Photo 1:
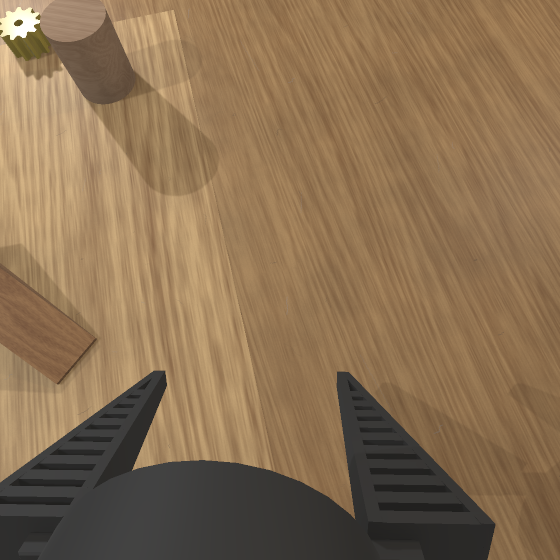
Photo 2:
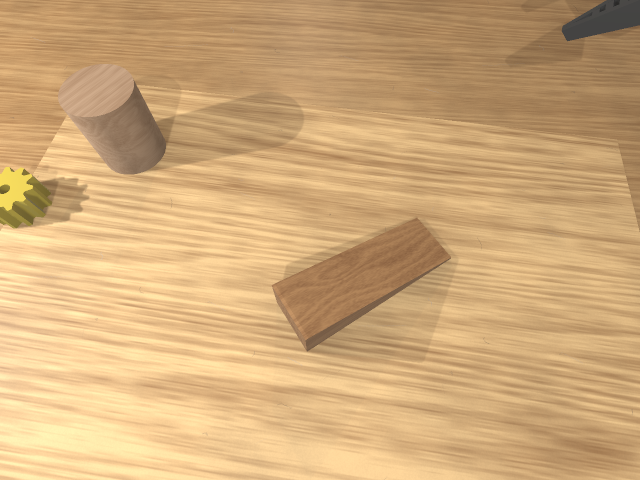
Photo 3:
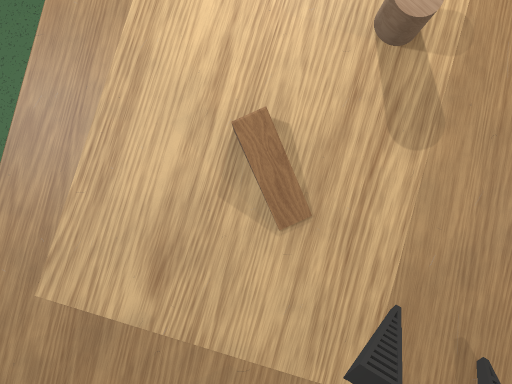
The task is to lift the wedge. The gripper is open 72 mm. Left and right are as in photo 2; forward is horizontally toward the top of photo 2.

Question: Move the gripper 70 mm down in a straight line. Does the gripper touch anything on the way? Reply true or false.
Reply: false
